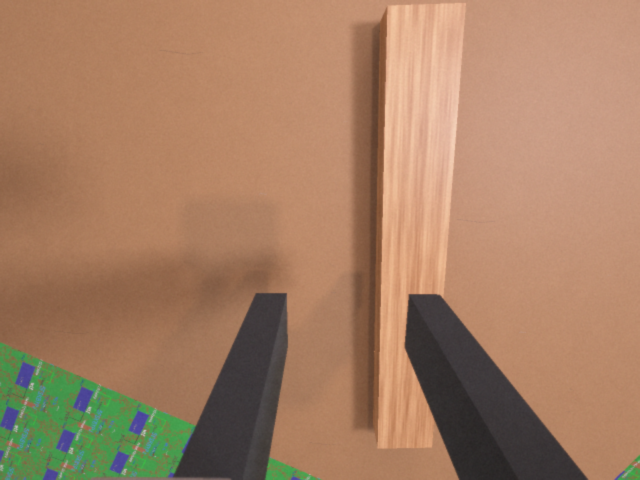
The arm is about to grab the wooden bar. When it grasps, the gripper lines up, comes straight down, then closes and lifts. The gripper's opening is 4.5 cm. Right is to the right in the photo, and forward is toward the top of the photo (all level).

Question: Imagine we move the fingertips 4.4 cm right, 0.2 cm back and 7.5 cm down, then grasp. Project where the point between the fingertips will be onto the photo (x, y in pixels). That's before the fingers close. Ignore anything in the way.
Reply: (411, 260)

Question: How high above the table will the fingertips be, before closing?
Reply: 1.4 cm

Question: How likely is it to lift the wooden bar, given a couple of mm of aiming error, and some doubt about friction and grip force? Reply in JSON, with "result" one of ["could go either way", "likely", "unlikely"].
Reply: {"result": "likely"}

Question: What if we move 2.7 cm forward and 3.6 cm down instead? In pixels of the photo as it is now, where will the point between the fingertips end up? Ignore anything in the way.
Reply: (342, 228)

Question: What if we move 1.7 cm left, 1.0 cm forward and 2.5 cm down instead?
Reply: (305, 269)

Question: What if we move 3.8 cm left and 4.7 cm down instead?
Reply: (266, 273)

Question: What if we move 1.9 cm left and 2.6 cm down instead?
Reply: (300, 290)
